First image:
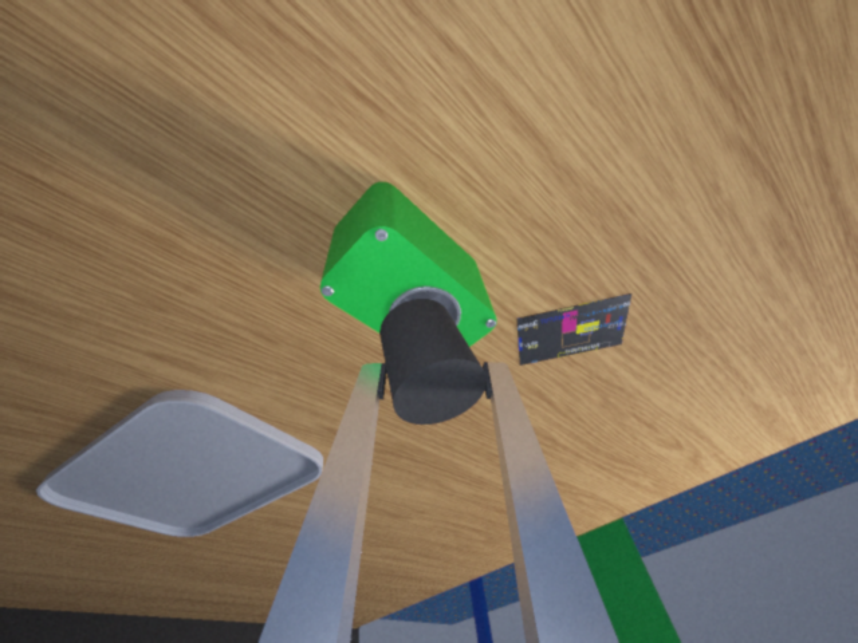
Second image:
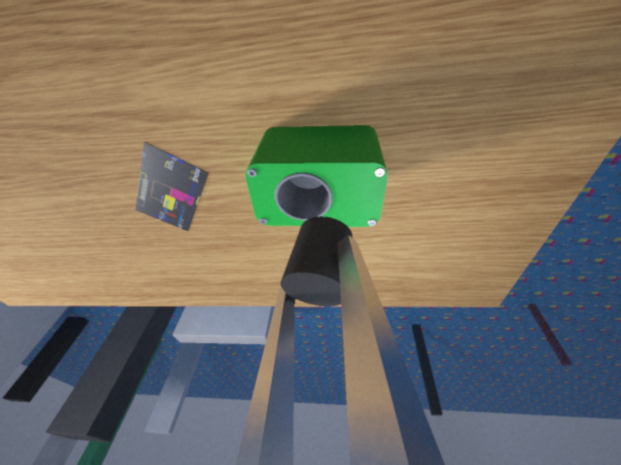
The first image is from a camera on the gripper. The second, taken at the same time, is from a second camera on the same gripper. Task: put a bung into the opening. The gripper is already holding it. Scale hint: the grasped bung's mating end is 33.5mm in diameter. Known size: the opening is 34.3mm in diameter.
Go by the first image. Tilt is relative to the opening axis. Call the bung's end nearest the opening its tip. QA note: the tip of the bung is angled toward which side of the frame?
Left
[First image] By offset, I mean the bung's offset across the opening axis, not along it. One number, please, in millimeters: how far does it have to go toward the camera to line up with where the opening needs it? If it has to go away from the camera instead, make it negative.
-16 mm
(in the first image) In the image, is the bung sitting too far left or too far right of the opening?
Left
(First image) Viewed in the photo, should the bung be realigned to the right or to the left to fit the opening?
Right
